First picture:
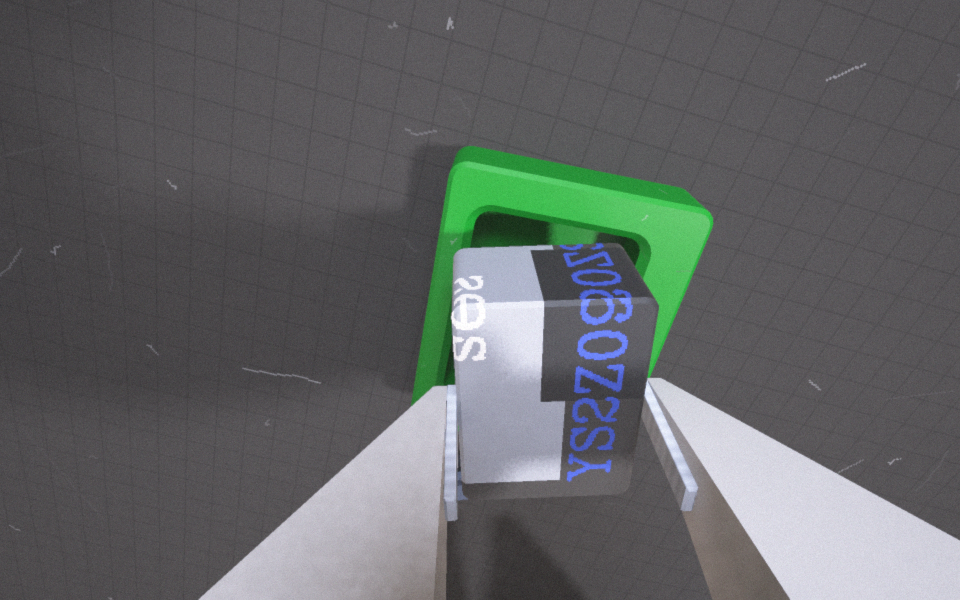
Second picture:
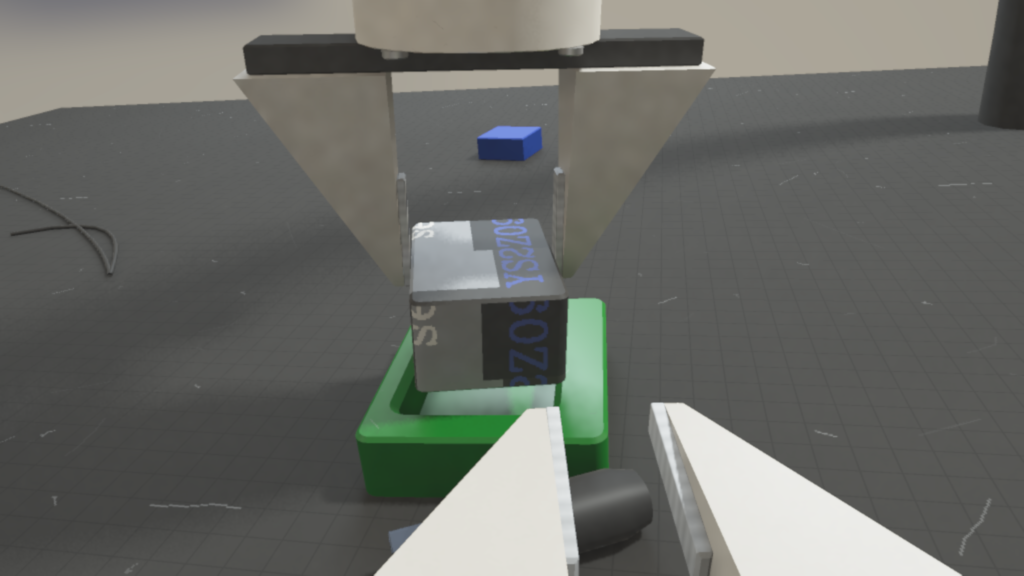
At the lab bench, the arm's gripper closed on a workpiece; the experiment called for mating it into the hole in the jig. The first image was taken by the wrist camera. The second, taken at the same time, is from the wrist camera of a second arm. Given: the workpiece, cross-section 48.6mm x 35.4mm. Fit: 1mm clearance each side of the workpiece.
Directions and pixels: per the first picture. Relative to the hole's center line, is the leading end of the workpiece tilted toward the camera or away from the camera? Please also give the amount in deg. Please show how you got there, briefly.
Leading end at [535, 341]
20 mm back along its center line: [548, 400]
If it were straight, that would be at [541, 396]
The difference has a component of 4.1 px away from the camera
At about 4.1 px/mm, that's 4.1 / 4.1 = 1.0 mm
Its rear end leans asin(1.0 / 20) = 3° that way, so its leading end points toward the camera
Answer: Toward, 3°
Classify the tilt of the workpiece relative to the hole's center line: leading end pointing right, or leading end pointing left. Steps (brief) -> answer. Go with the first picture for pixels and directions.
Leading end at [535, 341]
20 mm back along its center line: [548, 400]
If it were straight, that would be at [541, 396]
The difference has a component of 6.4 px right
At about 5.16 px/mm, that's 6.4 / 5.16 = 1.2 mm
Its rear end leans asin(1.2 / 20) = 3° that way, so its leading end points left
Answer: Left
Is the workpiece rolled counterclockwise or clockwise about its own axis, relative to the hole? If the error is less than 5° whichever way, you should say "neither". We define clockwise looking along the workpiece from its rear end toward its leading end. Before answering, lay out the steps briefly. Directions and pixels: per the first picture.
Across its leading end, its midline runs from [461, 344] to [609, 338]
Matched to the hole, that would run from [462, 331] to [606, 351]
So it's rolled about 12° counterclockwise
Answer: Counterclockwise
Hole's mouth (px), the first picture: [534, 326]
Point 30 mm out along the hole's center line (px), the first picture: [543, 408]
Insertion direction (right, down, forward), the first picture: [0.04, -0.46, 0.89]
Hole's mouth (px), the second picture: [487, 355]
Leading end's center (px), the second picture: [484, 337]
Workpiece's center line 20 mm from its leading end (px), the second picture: [483, 268]
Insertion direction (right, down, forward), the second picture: [0.07, 0.91, 0.41]
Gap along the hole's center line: 5.8 mm
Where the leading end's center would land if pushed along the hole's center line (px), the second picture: [486, 356]
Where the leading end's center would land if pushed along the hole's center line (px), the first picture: [534, 328]
